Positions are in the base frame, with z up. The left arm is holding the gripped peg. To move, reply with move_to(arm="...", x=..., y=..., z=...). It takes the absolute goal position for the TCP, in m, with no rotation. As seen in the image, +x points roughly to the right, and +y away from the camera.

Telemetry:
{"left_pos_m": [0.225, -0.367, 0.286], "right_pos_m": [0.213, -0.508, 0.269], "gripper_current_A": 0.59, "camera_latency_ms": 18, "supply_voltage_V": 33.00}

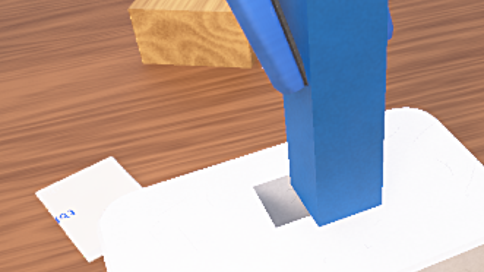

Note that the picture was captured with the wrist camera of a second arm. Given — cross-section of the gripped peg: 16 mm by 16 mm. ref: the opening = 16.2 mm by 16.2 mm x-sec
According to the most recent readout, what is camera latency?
18 ms
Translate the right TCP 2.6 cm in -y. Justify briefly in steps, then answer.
Now at [0.213, -0.508, 0.269]
Move by [0.000, -0.026, 0.000]
x: 0.213 + 0.000 = 0.213
y: -0.508 - 0.026 = -0.534
z: 0.269 + 0.000 = 0.269
So: move_to(arm="right", x=0.213, y=-0.534, z=0.269)
